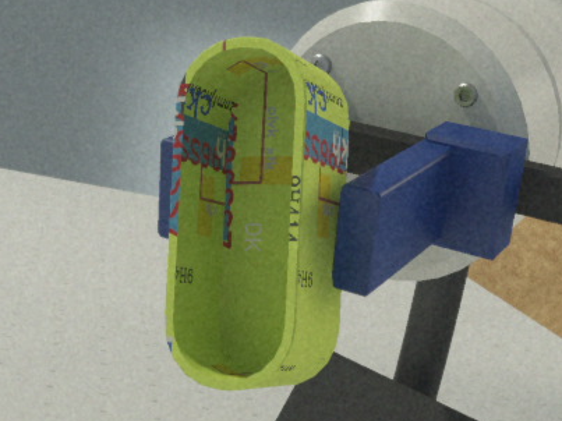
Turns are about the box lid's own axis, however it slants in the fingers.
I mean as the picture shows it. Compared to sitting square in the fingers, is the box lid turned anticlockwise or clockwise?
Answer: Anticlockwise
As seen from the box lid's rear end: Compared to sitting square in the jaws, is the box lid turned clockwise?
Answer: Yes
